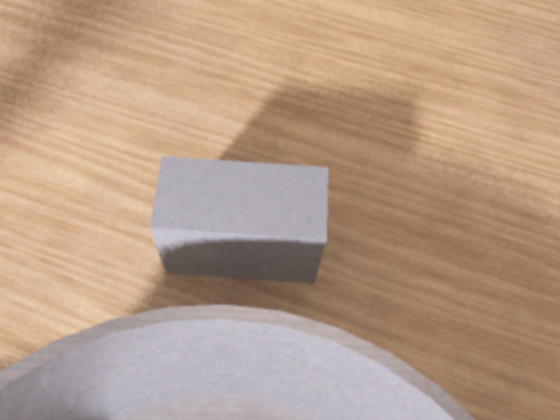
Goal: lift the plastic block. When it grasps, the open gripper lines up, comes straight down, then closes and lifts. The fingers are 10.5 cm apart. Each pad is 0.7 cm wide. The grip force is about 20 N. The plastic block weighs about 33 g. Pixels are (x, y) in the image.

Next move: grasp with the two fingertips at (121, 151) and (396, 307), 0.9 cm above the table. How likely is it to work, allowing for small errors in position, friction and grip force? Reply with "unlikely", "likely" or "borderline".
borderline
